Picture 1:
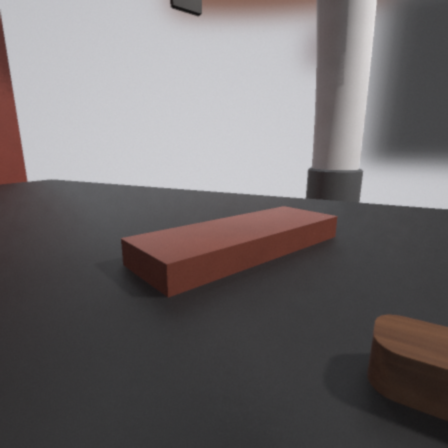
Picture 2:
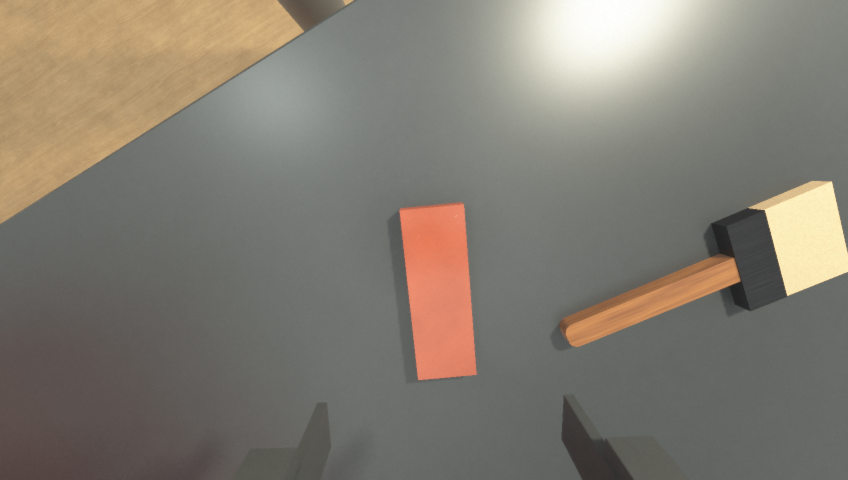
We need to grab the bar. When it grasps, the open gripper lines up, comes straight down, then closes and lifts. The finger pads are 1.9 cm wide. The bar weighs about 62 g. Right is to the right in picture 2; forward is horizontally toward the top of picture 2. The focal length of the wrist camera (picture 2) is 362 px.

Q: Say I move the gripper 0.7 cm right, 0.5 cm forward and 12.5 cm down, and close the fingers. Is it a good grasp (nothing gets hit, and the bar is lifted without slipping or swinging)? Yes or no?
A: Yes
